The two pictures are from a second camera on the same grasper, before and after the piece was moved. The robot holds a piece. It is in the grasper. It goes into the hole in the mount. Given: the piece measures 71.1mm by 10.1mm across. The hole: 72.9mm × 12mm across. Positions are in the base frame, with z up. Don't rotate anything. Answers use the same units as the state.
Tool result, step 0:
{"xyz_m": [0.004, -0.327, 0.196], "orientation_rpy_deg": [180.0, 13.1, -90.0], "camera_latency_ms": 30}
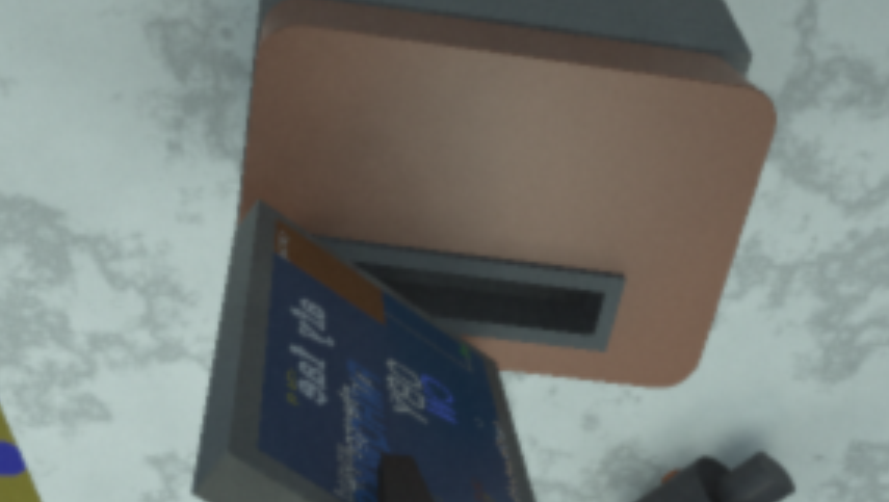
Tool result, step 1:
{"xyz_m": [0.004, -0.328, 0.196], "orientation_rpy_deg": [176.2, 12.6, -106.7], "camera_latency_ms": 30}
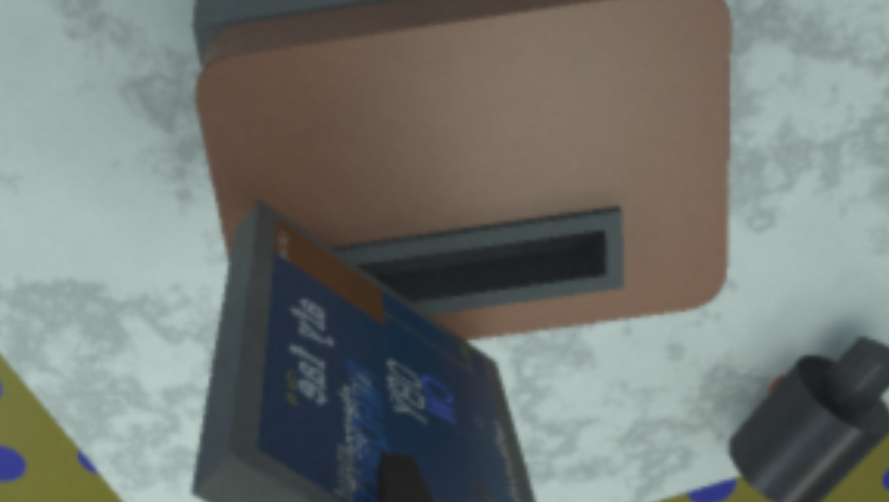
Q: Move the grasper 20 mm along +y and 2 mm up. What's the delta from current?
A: [0.000, 0.020, 0.002]
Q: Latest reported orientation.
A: [176.2, 12.6, -106.7]
